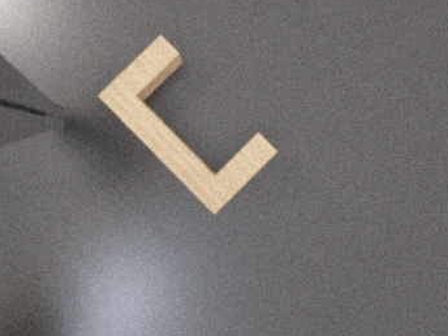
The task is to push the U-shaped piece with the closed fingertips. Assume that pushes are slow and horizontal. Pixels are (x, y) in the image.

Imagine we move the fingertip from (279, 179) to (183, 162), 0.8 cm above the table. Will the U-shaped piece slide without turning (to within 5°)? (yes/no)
no
